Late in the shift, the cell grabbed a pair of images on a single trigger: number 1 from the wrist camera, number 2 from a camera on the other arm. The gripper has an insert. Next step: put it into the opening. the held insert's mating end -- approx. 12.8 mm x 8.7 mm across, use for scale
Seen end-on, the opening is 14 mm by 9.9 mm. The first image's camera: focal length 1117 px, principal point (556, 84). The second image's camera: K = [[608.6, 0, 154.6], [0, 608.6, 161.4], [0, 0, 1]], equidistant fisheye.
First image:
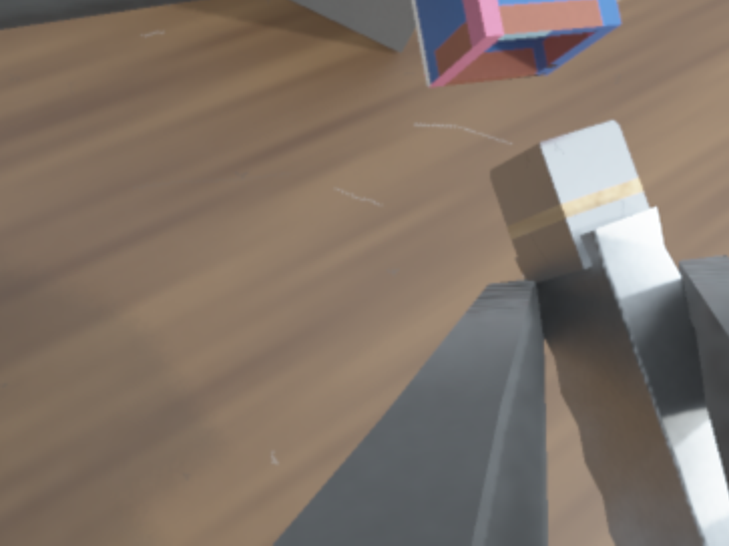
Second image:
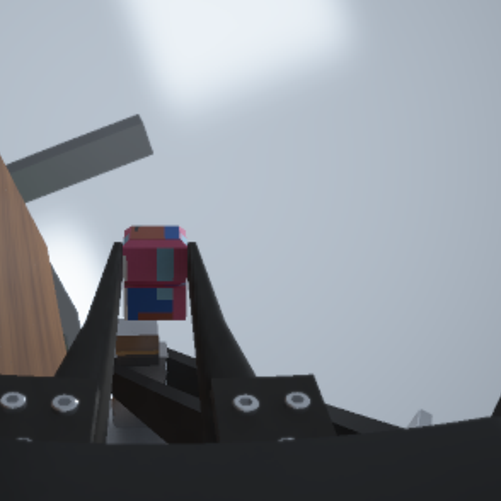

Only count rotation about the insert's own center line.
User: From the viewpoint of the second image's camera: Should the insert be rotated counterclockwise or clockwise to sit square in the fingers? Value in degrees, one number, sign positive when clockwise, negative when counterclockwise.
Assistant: +29

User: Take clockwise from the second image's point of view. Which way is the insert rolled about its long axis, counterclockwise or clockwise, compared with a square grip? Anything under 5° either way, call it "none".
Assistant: Counterclockwise

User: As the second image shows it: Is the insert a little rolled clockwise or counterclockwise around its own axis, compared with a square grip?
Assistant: Counterclockwise

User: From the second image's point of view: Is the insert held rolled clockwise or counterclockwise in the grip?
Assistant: Counterclockwise
